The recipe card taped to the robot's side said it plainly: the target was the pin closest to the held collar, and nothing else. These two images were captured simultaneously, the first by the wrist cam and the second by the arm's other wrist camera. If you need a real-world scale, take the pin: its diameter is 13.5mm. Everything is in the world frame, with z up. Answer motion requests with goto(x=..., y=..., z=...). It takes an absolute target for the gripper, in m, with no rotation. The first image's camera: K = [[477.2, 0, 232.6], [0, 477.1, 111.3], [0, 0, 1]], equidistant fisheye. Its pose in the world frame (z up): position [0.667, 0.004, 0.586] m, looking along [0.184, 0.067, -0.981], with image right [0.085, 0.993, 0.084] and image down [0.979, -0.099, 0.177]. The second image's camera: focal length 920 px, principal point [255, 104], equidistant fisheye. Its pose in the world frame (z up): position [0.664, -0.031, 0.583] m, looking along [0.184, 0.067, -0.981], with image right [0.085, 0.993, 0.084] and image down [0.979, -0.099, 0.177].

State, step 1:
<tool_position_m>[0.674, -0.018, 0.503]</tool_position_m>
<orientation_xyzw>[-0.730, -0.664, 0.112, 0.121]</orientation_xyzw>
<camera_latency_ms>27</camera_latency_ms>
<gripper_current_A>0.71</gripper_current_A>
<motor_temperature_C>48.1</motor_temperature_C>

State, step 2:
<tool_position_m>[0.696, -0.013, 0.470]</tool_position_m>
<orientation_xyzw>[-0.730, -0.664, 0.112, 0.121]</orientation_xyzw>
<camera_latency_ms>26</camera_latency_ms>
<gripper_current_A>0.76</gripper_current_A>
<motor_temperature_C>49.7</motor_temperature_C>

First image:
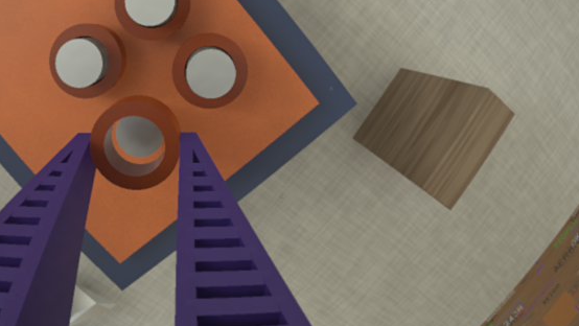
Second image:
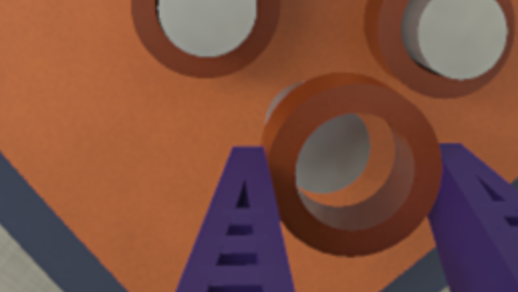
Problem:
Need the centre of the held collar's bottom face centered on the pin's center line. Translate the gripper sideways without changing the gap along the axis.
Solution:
goto(x=0.697, y=-0.014, z=0.470)
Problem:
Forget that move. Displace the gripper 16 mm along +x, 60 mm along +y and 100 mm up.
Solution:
goto(x=0.712, y=0.047, z=0.570)
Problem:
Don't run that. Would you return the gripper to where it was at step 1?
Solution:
goto(x=0.674, y=-0.018, z=0.503)
